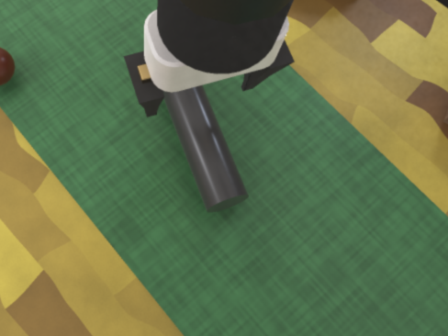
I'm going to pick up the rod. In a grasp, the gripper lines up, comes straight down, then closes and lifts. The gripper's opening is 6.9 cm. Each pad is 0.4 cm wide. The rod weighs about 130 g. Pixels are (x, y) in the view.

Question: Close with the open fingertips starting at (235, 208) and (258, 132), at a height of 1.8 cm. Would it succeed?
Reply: No
